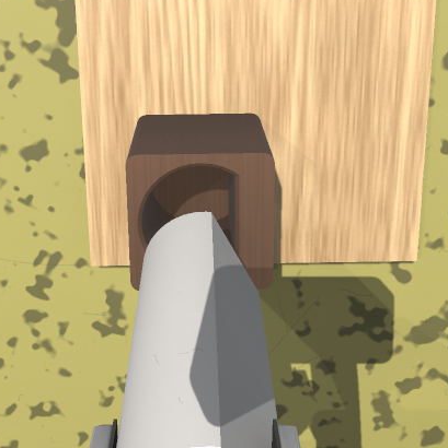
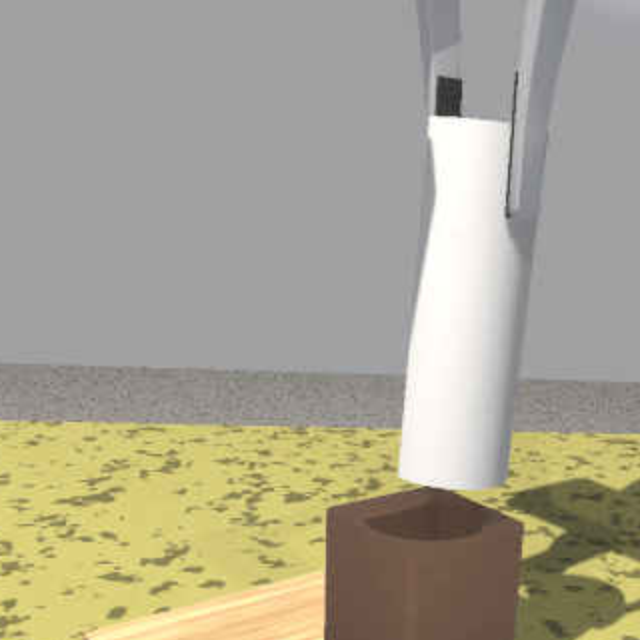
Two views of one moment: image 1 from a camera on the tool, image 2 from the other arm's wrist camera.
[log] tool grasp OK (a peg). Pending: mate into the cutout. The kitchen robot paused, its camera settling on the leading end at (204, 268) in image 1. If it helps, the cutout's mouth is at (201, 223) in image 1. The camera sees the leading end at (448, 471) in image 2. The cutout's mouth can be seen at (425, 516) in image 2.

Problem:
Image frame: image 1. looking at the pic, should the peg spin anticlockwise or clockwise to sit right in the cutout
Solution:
clockwise

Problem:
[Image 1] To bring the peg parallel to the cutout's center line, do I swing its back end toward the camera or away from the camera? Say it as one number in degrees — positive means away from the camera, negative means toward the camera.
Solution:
-2.8

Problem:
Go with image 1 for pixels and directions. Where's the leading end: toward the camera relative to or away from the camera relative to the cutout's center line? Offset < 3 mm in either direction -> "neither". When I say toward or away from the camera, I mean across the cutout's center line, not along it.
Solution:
away

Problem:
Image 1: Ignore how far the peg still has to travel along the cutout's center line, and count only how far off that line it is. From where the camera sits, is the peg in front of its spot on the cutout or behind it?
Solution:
behind
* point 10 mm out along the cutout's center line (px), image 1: (201, 238)
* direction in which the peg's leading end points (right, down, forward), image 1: [0.00, -0.34, 0.94]
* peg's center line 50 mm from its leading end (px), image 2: (468, 275)
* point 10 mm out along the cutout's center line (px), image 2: (426, 479)
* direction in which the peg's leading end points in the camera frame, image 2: [-0.10, 0.96, 0.27]
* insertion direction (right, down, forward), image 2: [-0.06, 0.95, 0.29]
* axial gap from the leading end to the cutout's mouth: 10.6 mm
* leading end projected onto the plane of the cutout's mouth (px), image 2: (446, 510)
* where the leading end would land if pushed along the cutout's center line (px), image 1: (203, 251)

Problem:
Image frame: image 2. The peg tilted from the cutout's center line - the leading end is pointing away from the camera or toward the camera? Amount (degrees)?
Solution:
toward, 1.5 deg
